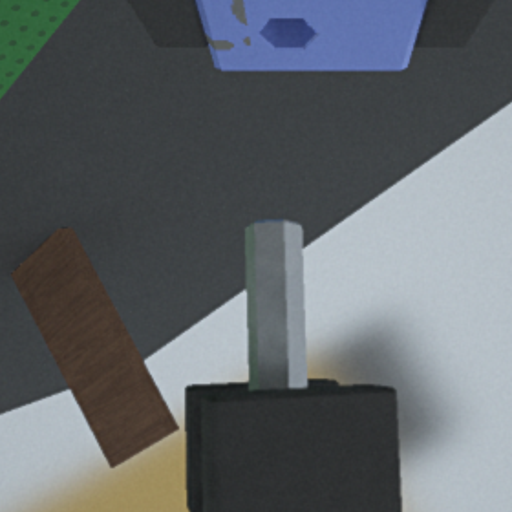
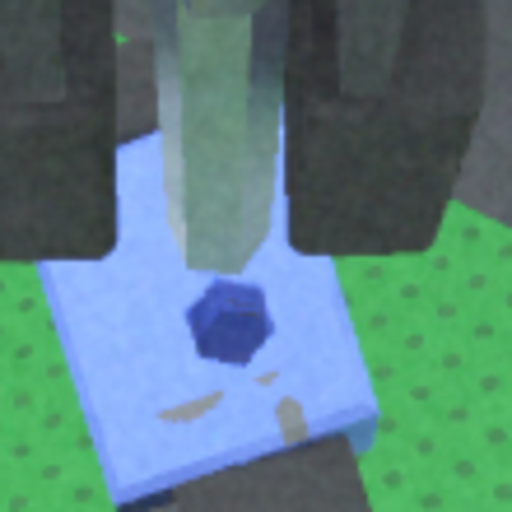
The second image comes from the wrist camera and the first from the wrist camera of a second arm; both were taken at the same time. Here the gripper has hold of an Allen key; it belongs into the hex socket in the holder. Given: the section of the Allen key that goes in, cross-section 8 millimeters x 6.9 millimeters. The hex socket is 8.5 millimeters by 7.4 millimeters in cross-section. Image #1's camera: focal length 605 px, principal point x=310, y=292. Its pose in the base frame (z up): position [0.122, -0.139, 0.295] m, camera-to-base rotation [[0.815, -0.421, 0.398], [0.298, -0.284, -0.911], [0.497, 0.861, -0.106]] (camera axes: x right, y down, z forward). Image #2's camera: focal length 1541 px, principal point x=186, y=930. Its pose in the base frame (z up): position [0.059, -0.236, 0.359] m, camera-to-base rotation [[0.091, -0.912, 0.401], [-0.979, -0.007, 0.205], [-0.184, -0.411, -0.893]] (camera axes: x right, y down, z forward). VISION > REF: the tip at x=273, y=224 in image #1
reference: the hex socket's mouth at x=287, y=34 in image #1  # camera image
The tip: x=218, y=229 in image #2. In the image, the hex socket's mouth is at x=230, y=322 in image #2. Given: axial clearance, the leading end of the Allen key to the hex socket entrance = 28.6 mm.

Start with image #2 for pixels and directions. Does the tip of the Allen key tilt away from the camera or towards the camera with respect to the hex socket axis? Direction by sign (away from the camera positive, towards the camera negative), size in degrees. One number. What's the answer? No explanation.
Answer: -3

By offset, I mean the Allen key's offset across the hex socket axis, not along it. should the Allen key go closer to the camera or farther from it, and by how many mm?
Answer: farther from the camera, 1.8 mm

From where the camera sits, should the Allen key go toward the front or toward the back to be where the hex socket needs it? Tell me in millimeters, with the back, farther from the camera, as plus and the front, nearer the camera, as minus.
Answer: +1.8 mm

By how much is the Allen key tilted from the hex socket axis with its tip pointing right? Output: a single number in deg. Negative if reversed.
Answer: -4

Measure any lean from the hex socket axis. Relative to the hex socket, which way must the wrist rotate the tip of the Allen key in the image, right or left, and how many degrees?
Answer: Right, 4 degrees

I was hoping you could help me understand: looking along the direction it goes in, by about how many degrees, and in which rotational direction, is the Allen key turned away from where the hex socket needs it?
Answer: 5° counterclockwise
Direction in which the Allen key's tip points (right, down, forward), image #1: [-0.03, -1.00, 0.09]
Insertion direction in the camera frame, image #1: [0.00, -0.99, 0.17]
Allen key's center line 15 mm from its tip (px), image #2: x=219, y=132
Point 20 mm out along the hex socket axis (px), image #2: x=217, y=246
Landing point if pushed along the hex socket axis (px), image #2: x=236, y=341
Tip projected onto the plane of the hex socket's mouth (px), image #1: x=275, y=34

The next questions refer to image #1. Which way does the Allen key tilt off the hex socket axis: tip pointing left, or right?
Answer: Left

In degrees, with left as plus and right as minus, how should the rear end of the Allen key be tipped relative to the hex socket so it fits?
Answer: +2°
